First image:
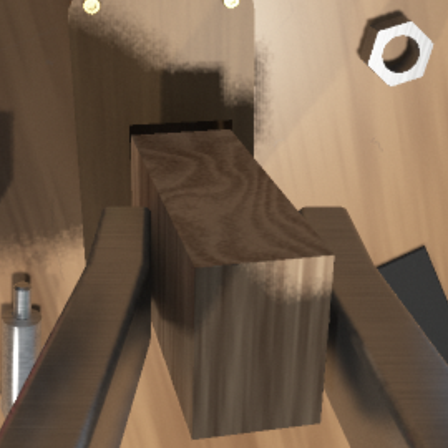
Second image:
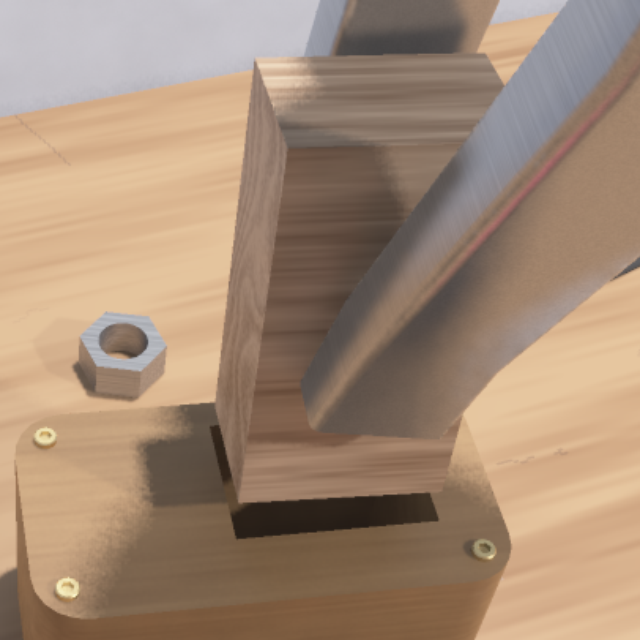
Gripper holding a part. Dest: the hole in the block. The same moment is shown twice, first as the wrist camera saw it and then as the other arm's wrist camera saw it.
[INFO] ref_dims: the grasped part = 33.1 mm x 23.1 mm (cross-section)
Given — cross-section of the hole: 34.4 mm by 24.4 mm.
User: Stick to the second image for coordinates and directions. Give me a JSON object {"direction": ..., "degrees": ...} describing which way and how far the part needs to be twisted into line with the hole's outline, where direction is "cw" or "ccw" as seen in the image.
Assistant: {"direction": "ccw", "degrees": 1.7}
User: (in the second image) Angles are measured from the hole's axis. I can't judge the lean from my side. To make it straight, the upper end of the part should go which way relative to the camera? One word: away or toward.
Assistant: toward
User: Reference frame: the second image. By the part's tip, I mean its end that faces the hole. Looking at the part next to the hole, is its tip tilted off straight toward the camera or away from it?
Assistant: Its tip is tilted off toward the camera.
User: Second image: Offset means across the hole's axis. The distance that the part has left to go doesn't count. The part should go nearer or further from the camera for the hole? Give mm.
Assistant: Further, 1 mm.
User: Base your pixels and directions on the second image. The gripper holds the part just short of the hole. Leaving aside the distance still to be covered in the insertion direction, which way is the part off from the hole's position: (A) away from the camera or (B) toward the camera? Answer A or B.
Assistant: B
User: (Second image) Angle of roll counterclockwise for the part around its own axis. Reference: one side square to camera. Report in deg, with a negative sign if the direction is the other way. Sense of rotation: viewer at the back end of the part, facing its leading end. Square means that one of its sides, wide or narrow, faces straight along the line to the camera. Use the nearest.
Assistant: 19.7
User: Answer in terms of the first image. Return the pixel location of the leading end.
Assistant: [180, 199]
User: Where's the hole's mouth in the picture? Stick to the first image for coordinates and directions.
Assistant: [182, 189]
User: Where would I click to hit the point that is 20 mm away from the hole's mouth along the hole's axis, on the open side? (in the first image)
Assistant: [190, 223]
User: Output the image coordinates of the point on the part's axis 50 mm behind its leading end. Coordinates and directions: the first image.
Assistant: [238, 306]
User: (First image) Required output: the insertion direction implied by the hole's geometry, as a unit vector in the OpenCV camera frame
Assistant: [-0.08, -0.36, 0.93]
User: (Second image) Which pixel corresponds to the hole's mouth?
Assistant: [321, 472]
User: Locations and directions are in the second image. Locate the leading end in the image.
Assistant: [325, 447]
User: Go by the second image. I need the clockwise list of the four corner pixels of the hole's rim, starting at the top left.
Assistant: [209, 425], [401, 410], [439, 520], [236, 539]
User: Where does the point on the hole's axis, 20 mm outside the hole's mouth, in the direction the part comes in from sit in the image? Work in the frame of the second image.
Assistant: [340, 393]
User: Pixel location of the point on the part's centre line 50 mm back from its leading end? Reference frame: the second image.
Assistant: [374, 188]
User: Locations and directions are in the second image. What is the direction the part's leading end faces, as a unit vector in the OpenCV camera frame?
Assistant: [-0.04, 0.71, 0.70]
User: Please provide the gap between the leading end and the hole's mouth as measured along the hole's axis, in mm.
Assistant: 8 mm
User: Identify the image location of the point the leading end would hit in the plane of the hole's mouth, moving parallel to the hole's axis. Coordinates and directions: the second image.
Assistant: [318, 478]
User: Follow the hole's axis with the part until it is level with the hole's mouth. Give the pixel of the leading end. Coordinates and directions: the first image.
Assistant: [177, 186]
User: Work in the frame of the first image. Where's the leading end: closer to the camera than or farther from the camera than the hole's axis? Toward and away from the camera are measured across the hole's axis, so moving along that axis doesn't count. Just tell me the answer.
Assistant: Closer
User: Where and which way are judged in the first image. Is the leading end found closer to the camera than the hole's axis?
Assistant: Yes
